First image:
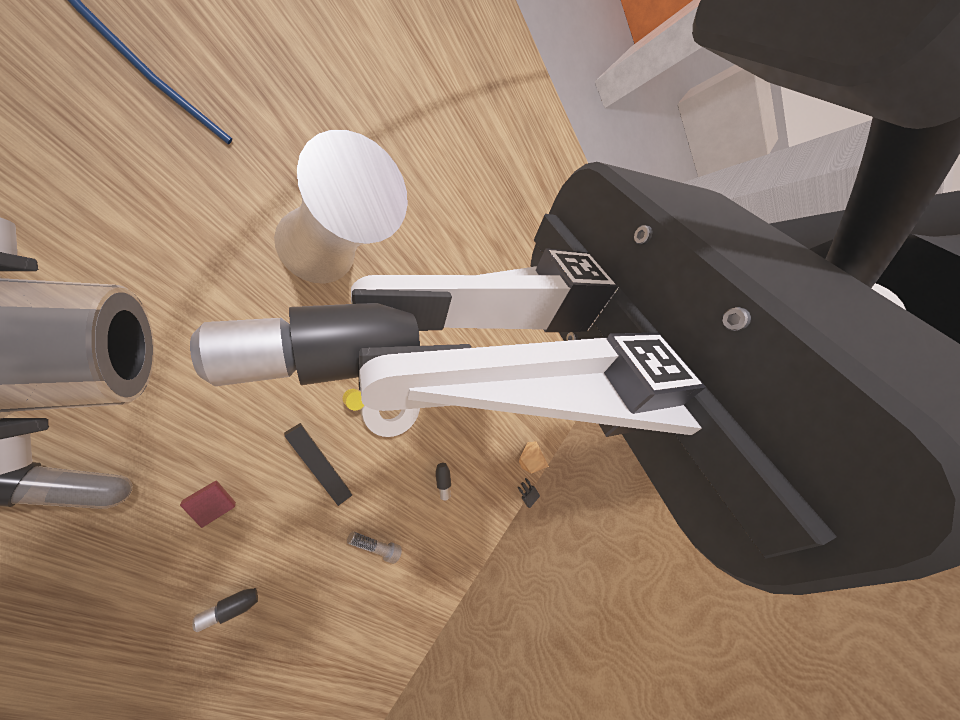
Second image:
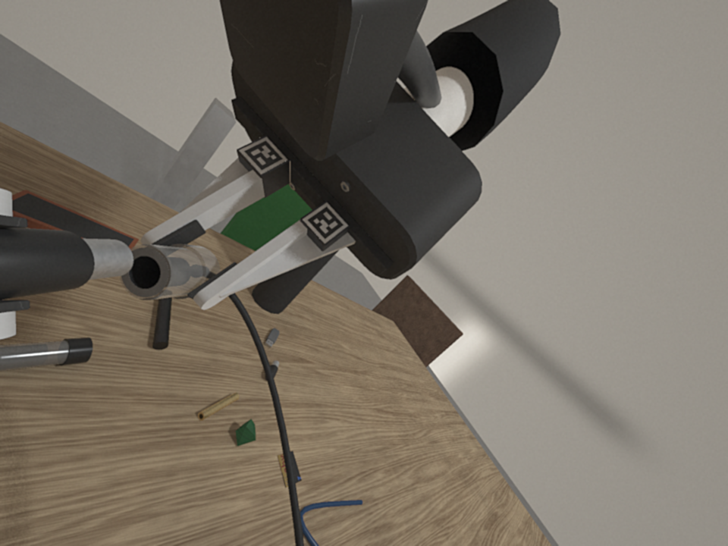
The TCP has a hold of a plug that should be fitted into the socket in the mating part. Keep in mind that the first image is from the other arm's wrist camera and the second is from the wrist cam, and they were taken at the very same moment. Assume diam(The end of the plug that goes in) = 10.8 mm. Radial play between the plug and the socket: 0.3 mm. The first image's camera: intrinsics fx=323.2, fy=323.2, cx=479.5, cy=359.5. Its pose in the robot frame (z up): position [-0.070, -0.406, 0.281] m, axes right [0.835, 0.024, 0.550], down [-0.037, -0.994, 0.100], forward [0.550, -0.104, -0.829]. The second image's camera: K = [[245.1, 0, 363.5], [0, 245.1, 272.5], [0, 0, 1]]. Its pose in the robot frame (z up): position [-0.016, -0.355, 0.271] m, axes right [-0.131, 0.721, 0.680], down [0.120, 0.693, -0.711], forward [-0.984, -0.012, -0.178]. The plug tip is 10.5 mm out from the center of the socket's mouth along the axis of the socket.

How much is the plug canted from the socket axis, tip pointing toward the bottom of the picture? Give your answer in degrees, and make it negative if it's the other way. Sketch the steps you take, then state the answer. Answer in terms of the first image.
Tip at (199, 355)
30 mm back along its center line: (384, 338)
If it were straight, that would be at (385, 353)
The difference has a component of 14.8 px toward the top of the picture
At about 4.87 px/mm, that's 14.8 / 4.87 = 3.0 mm
Its rear end leans asin(3.0 / 30) = 6° that way, so its tip points toward the bottom of the picture
Answer: 6
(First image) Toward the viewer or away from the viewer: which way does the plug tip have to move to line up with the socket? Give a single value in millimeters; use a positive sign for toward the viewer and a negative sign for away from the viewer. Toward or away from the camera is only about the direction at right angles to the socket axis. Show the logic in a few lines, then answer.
The first image: tip at (199, 355), socket at (127, 345)
The second image: tip at (119, 257), socket at (144, 272)
Let g be the gap along the axis, d the offset away from the first image's camera, and s the offset downward in the first image
s ≈ 1.8 mm
In the first image it looks 7.9 mm out along the axis: 0.93 g + 0.37 d = 7.9
In the second image it looks -4.6 mm across the axis (down is positive): 0.65 d - 0.76 s = -4.6
Solving: g = 10.5 mm, d = -5.0 mm
Answer: -5.0
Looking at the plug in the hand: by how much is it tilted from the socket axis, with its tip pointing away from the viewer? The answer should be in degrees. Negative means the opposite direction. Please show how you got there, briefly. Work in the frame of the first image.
Tip at (199, 355)
30 mm back along its center line: (384, 338)
If it were straight, that would be at (385, 353)
The difference has a component of 0.2 px away from the viewer
At about 0.84 px/mm, that's 0.2 / 0.84 = 0.2 mm
Its rear end leans asin(0.2 / 30) = 0° that way
Answer: 0
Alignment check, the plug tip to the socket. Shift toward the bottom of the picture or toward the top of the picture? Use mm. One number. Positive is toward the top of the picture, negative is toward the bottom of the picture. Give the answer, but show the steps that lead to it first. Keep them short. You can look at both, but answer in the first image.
Tip at (199, 355), socket at (127, 345)
Gap along the axis ≈ 10.5 mm
Pushed straight in, it lands at (110, 356)
Its miss has a component of 11.5 px toward the bottom of the picture
Scale that way ≈ 6.34 px/mm
Offset = 11.5 / 6.34 = 1.8 mm
Answer: 1.8
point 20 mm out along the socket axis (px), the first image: (271, 344)
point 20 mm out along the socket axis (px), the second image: (73, 274)
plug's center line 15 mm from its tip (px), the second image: (59, 260)
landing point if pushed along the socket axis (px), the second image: (151, 258)
